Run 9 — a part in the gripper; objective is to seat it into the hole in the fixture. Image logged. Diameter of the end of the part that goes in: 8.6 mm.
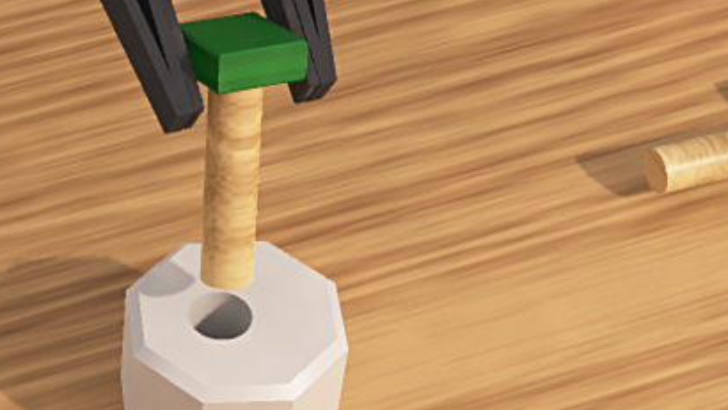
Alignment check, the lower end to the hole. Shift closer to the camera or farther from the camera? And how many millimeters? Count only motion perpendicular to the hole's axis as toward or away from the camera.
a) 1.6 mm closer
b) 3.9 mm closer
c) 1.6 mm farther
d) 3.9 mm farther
a
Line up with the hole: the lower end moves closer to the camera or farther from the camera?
closer
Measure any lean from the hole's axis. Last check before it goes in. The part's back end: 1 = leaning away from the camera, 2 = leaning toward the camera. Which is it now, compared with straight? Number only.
1
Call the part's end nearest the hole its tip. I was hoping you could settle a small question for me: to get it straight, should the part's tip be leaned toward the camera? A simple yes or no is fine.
No
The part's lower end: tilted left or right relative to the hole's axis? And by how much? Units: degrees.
right, 3 degrees
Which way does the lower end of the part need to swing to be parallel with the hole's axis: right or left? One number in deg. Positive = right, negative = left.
-3
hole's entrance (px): (220, 315)
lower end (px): (226, 278)
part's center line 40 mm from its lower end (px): (237, 47)
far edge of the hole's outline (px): (222, 291)
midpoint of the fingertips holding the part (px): (250, 107)
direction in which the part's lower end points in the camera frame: [0.00, 0.91, 0.42]
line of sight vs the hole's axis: 42 degrees
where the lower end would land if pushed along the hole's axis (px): (222, 308)
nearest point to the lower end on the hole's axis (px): (223, 285)
